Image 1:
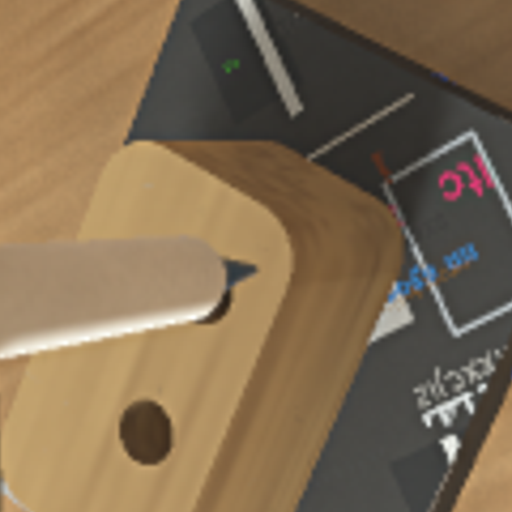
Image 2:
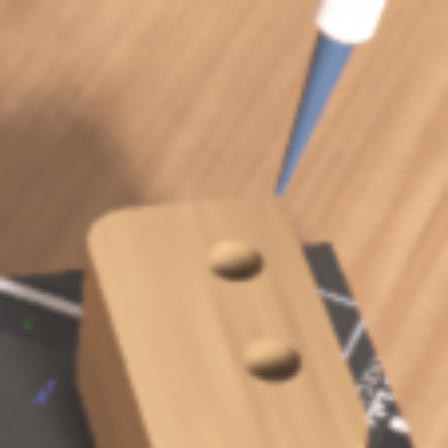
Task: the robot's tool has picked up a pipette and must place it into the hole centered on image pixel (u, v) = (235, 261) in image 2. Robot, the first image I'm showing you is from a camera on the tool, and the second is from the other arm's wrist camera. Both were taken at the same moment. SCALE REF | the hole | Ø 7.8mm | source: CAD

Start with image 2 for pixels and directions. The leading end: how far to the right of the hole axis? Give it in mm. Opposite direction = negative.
4.3
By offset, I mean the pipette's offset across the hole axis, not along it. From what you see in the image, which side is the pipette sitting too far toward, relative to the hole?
The right
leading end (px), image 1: (253, 269)
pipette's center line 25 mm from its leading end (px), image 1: (188, 277)
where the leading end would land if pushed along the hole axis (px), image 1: (276, 266)
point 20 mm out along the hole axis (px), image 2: (252, 147)
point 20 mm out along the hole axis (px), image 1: (98, 304)
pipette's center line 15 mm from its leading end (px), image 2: (313, 97)
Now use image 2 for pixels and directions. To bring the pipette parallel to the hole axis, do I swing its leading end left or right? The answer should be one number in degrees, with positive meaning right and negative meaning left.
10
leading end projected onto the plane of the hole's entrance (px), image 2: (273, 220)
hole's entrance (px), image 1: (204, 290)
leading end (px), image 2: (277, 194)
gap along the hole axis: 4.7 mm
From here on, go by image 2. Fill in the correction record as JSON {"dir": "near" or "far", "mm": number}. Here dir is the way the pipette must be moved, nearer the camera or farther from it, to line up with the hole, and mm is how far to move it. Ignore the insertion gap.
{"dir": "near", "mm": 9.2}
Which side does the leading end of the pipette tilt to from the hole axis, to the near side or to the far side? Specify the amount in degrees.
15 degrees to the near side
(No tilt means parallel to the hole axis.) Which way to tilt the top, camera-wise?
Toward the camera.
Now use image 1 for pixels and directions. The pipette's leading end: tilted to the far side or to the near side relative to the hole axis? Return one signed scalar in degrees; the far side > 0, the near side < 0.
18
